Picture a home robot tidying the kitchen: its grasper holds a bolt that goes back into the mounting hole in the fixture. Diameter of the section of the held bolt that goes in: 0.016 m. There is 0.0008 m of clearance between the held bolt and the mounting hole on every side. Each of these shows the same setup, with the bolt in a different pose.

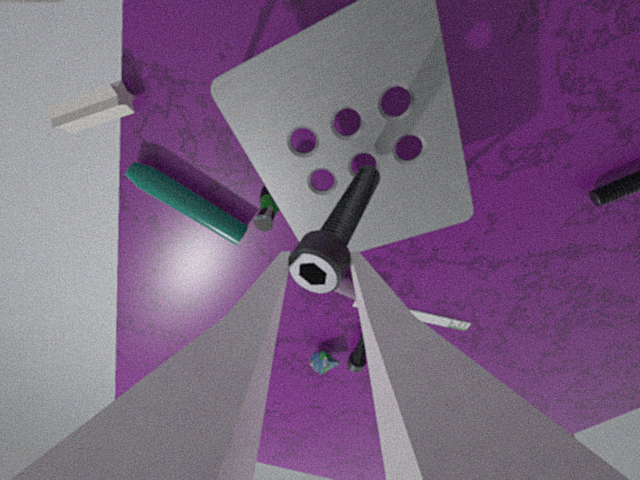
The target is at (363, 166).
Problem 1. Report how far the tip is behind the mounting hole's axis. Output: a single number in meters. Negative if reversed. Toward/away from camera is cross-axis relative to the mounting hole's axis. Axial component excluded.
0.0005
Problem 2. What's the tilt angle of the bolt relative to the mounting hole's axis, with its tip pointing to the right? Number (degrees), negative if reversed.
17
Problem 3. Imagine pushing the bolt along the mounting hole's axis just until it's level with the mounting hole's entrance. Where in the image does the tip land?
(367, 166)
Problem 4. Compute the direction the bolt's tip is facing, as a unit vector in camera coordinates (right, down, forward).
[0.36, -0.58, 0.73]

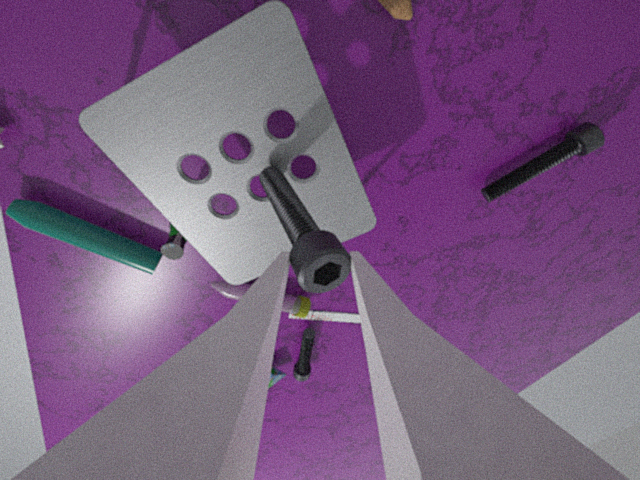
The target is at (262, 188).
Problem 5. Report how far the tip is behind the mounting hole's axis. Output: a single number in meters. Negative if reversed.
-0.0119
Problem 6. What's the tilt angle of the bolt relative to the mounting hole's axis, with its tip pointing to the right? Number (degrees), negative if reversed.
-15
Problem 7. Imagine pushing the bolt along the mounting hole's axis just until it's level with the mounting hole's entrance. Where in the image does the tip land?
(271, 172)
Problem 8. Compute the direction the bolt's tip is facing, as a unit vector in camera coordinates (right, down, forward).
[-0.36, -0.58, 0.73]

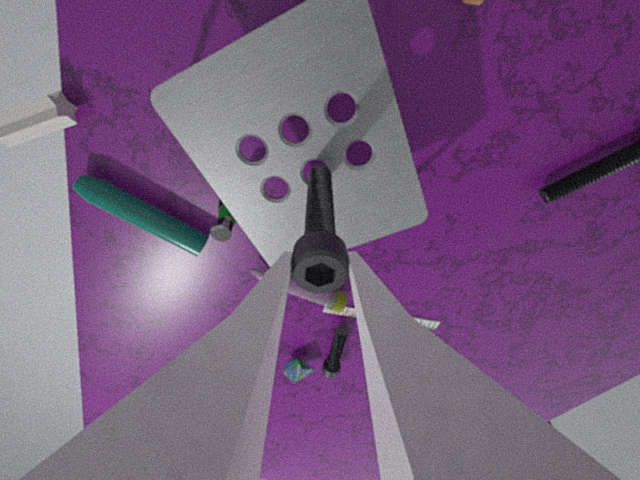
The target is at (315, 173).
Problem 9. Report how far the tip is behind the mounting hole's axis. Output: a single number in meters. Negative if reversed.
-0.0008
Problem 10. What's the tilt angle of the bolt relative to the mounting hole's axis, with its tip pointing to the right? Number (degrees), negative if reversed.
0
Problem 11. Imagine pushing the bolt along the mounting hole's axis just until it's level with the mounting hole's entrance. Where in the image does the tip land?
(319, 171)
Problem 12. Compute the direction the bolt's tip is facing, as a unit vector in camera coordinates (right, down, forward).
[0.00, -0.60, 0.80]

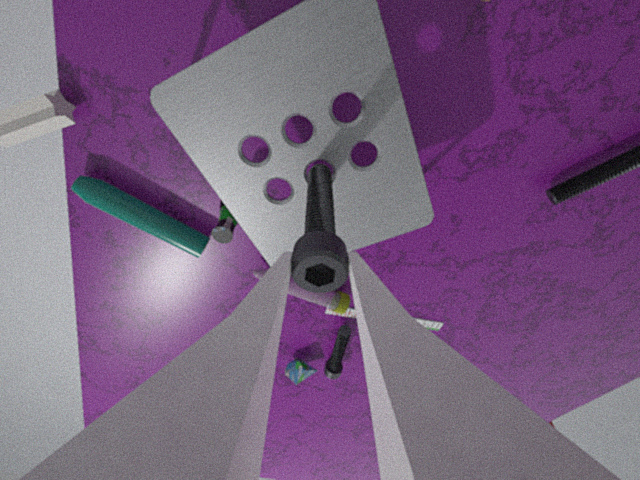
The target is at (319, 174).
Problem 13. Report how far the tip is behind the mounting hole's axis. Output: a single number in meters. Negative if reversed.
0.0000
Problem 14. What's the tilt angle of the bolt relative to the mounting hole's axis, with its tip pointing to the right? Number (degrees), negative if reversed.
0
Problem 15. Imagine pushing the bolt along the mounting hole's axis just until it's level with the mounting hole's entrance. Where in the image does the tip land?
(319, 174)
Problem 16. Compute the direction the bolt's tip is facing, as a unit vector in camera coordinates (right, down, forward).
[0.00, -0.61, 0.79]

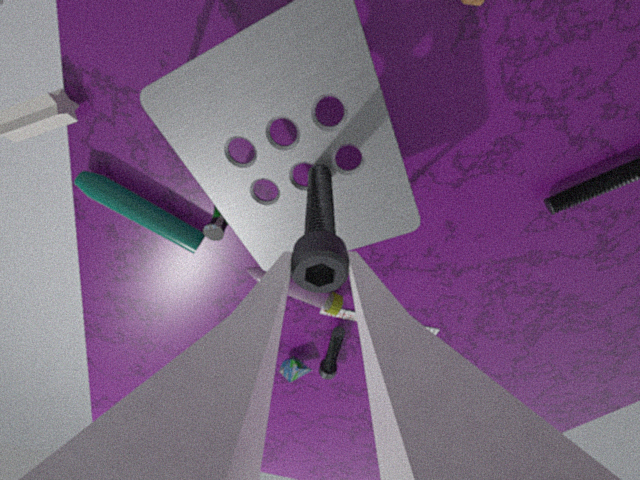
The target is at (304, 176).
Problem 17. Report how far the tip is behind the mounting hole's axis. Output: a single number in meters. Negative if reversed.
-0.0040
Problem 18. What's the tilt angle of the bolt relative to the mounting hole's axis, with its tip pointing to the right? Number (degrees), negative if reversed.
-4
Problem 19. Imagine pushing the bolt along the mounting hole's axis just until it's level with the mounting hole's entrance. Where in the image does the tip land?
(320, 174)
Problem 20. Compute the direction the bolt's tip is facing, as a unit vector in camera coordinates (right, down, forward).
[0.00, -0.61, 0.79]

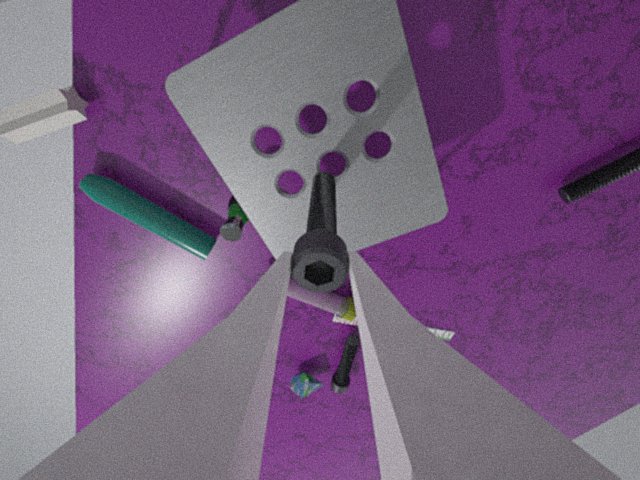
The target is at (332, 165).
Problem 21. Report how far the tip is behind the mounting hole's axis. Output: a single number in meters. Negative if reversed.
0.0105
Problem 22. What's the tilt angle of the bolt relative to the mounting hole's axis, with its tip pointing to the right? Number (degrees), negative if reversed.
2
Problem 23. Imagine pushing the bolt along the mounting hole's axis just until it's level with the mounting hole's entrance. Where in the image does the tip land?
(324, 181)
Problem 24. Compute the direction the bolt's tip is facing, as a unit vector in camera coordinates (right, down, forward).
[0.03, -0.56, 0.83]
